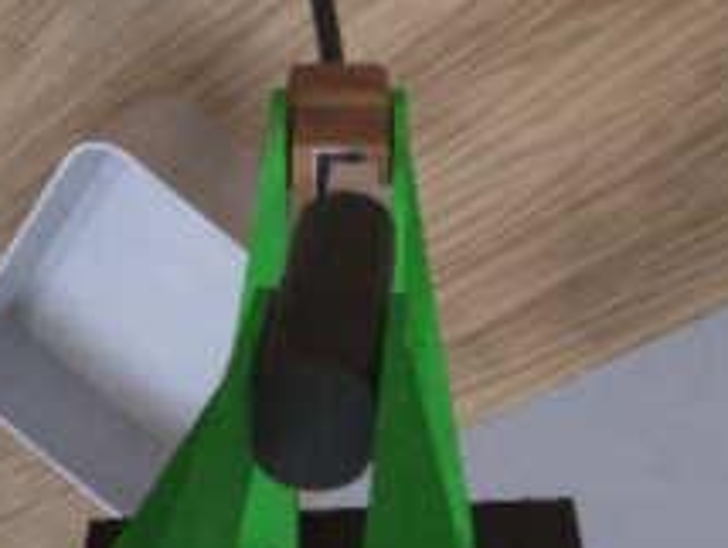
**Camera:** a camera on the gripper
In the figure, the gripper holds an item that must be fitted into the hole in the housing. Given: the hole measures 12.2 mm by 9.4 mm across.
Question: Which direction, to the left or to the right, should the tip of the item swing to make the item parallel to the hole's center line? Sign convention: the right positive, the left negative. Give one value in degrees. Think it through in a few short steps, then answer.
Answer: Tip at (354, 198)
50 mm back along its center line: (319, 391)
If it were straight, that would be at (367, 399)
The difference has a component of 47.3 px to the left
At about 9.33 px/mm, that's 47.3 / 9.33 = 5.1 mm
Its back end leans asin(5.1 / 50) = 6° that way, so its tip points to the right
Answer: -6
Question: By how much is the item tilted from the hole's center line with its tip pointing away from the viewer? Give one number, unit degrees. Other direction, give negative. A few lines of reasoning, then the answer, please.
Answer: If it were straight, the item would be seen about 26° from end-on
It's seen about 25° from end-on
Its back end leans 26 - 25 = 1° toward the viewer, so its tip points away from the viewer
Answer: +1
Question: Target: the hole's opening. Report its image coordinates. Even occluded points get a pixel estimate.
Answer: (341, 189)
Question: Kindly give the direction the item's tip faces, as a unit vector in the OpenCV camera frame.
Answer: [-0.01, -0.35, 0.94]
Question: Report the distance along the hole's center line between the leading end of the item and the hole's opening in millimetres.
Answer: 3.1 mm
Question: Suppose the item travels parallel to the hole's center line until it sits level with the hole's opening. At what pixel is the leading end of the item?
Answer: (353, 190)
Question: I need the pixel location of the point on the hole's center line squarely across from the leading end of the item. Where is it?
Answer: (341, 198)
